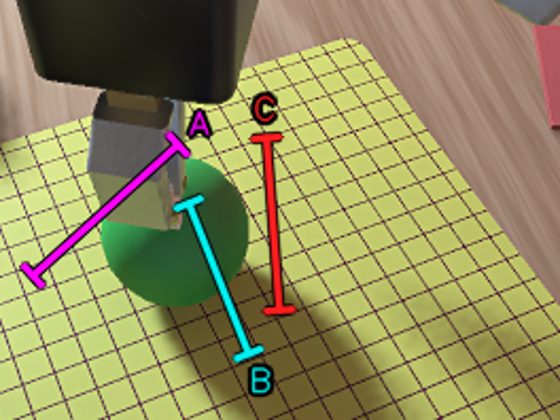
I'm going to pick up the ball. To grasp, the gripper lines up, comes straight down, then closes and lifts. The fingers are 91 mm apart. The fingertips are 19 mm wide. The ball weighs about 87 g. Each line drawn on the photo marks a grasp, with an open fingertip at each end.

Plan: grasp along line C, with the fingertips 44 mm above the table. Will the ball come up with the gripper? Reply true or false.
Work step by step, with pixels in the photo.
Open fingertips: (266, 137) and (279, 310)
Way in: clear.
Between the pads: nothing. They close 2 mm to the side of it.
Answer: false
